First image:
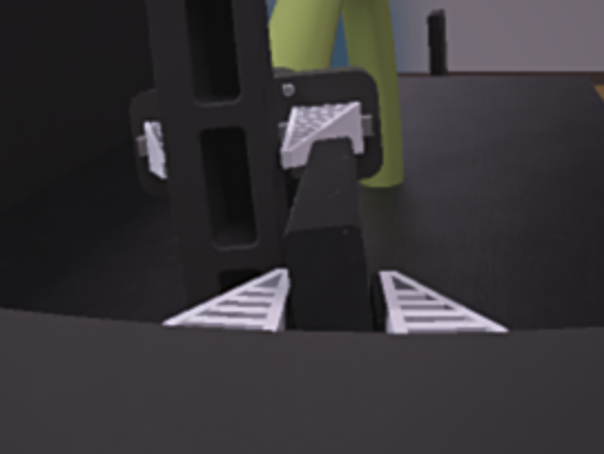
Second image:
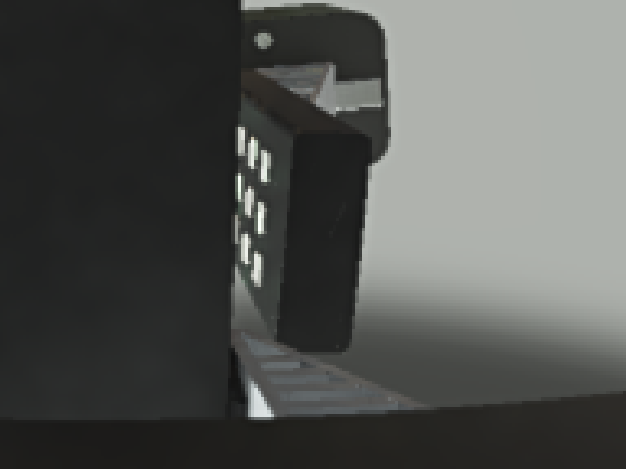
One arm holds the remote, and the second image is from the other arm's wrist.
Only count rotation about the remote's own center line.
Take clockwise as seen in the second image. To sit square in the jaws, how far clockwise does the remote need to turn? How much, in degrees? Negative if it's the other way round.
-8.0

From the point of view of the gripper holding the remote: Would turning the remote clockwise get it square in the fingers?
Yes
